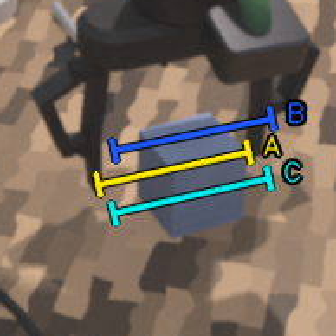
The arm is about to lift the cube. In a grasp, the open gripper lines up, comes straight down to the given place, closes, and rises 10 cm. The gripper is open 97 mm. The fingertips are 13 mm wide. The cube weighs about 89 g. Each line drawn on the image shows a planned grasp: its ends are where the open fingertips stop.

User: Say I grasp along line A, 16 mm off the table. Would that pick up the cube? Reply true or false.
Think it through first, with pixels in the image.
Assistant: Open fingertips: (98, 184) and (248, 152)
Way in: clear.
The fingers overlap it by 31 mm from their tips.
Width at the pads: 46 mm
Once gripped, the pads press on it head-on.
Weight: about 89 g
Center of mass: (190, 174), 21 mm horizontally from the middle of where it's gripped
The pads can hold that.
Answer: true
